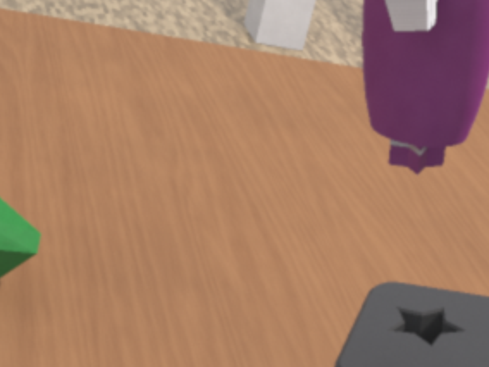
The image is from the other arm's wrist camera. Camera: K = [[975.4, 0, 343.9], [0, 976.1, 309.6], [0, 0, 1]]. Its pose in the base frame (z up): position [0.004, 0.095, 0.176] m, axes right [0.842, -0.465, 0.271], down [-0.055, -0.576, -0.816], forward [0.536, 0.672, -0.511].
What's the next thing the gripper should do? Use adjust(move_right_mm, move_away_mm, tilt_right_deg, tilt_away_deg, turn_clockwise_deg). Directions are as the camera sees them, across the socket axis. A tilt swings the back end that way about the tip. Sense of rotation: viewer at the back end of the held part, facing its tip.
adjust(3.9, -14.7, -1, 10, -2)
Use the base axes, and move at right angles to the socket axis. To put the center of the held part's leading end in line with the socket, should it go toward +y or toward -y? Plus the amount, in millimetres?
-y, 14.1 mm
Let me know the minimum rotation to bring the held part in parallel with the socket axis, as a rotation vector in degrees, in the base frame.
[-8, 5, -2]
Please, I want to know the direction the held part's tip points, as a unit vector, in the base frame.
[0.25, 0.00, -0.97]
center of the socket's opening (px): (425, 323)
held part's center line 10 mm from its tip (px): (421, 99)
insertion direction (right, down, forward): [-0.05, 0.87, 0.49]
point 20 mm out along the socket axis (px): (439, 195)
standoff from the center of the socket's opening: 19.1 mm
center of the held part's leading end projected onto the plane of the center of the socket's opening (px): (404, 275)
